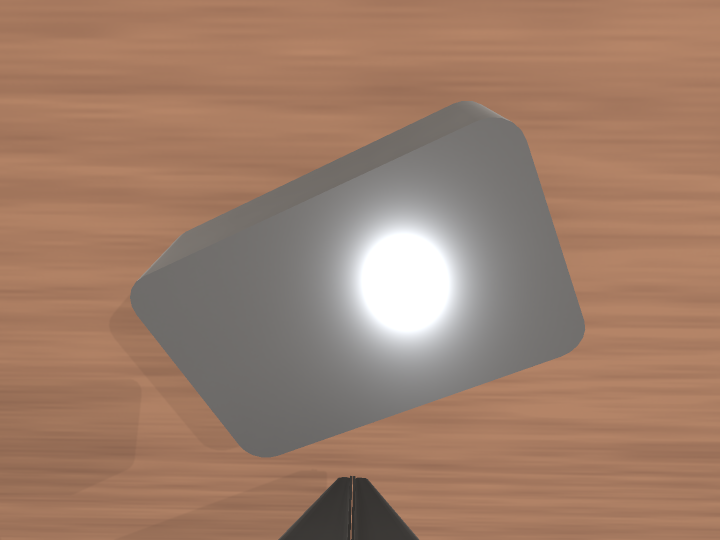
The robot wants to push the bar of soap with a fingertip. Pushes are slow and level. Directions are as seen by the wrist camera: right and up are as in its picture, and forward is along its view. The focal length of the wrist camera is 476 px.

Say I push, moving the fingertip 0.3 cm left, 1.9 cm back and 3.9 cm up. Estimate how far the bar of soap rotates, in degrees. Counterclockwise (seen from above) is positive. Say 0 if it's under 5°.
-17
